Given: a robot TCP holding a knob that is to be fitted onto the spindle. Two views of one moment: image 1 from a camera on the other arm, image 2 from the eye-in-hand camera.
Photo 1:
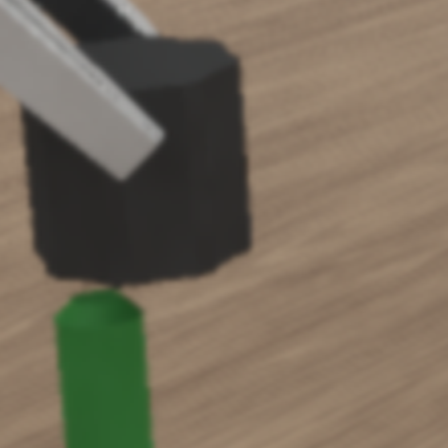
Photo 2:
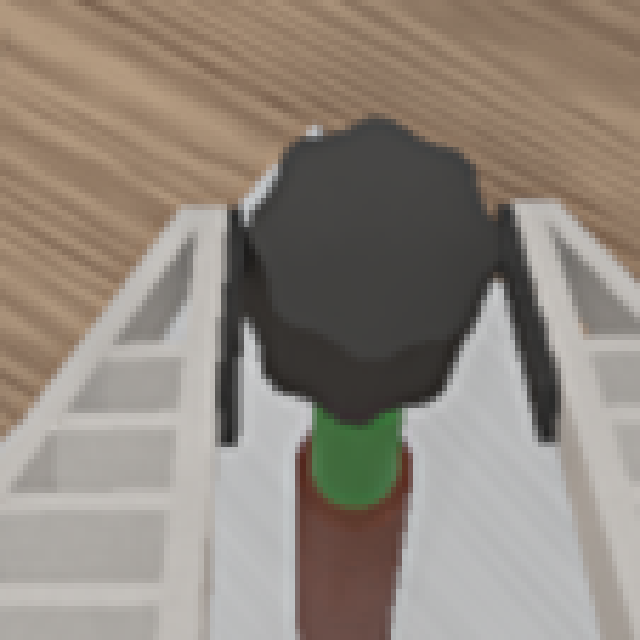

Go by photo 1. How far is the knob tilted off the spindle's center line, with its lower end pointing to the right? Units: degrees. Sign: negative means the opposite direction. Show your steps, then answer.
Lower end at (143,252)
10 mm back along its center line: (134,148)
If it were straight, that would be at (135,146)
The difference has a component of 0.7 px to the left
At about 11.0 px/mm, that's 0.7 / 11.0 = 0.1 mm
Its tail end leans asin(0.1 / 10) = 1° that way, so its lower end points to the right
Answer: 1
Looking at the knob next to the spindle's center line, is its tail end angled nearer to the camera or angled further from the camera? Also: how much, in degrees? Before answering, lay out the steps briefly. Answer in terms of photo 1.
If it were straight, the knob would be seen about 75° from end-on
It's seen about 72° from end-on
Its tail end leans 75 - 72 = 3° nearer to the camera, so its lower end points further from the camera
Answer: Nearer, 3°
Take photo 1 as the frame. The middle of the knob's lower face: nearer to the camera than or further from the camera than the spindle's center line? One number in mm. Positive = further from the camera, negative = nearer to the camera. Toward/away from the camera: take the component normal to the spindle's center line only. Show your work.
Photo 1: lower end at (143,252), spindle at (97,296)
Photo 2: lower end at (357,309), spindle at (360,376)
Let g be the gap along the axis, d the offset away from photo 1's camera, and s the offset to the right in photo 1
s ≈ 4.6 mm
In photo 1 it looks 3.7 mm out along the axis: 0.96 g + 0.27 d = 3.7
In photo 2 it looks -0.7 mm across the axis (right is positive): -0.97 d - 0.24 s = -0.7
Solving: g = 4.0 mm, d = -0.4 mm
Answer: -0.4
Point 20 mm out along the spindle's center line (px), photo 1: (79,85)
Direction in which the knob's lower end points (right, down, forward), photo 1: [0.09, 0.94, 0.34]
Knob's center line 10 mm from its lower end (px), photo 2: (367,269)
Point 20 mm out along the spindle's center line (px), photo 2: (365,299)
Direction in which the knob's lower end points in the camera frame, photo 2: [-0.05, 0.52, 0.85]
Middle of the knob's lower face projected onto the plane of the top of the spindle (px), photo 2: (356,325)
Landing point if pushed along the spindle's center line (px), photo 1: (146,294)
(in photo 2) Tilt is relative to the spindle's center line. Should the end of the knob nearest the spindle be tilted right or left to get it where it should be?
right
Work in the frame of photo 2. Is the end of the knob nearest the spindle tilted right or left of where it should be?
left
